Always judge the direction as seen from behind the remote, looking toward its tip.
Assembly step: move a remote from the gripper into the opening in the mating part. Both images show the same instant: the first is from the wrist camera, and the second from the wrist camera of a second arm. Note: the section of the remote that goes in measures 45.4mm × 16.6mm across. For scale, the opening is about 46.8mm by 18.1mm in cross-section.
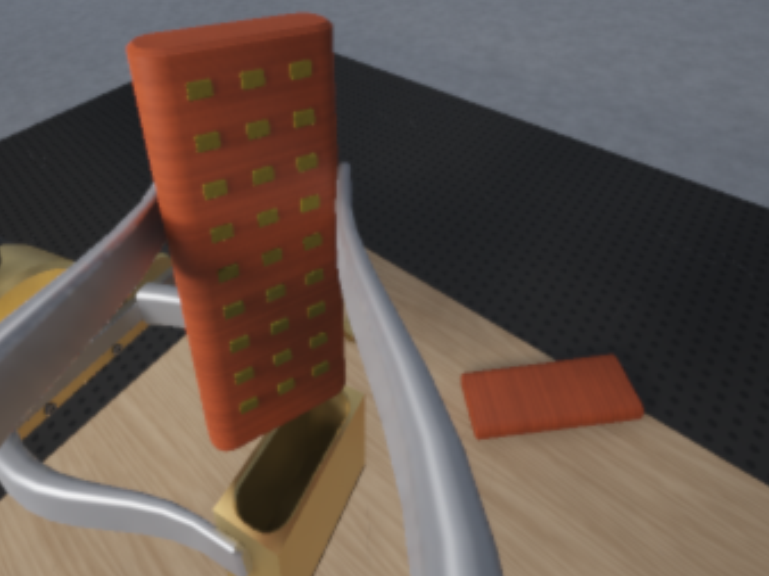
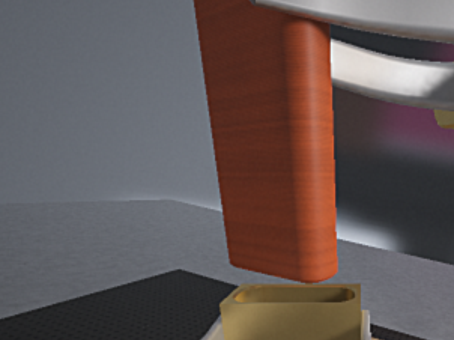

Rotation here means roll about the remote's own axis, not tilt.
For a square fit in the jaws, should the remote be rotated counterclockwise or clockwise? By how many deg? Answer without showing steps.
Clockwise, 30.2 degrees
